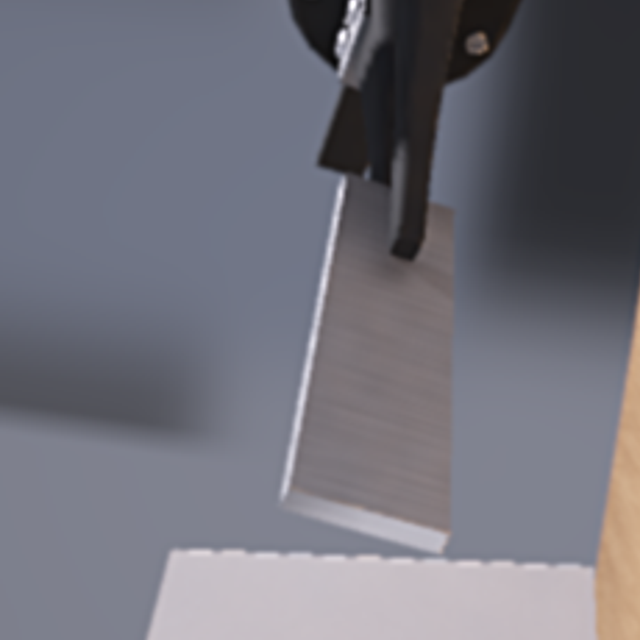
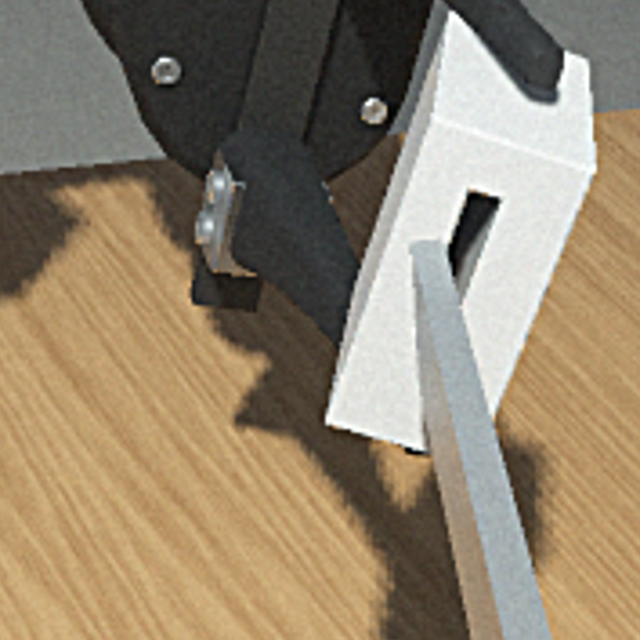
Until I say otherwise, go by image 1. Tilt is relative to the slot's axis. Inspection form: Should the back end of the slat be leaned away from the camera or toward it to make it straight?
The back end should be leaned 10.5° toward the camera.

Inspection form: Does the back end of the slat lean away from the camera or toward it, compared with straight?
The back end leans 10.5° away from the camera.

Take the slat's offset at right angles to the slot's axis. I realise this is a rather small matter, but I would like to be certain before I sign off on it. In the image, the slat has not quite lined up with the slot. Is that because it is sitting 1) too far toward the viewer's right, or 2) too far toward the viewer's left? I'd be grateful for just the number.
1

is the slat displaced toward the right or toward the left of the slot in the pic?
toward the right

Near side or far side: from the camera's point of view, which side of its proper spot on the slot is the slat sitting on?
Near side

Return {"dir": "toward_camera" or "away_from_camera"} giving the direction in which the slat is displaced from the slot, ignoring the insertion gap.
{"dir": "toward_camera"}
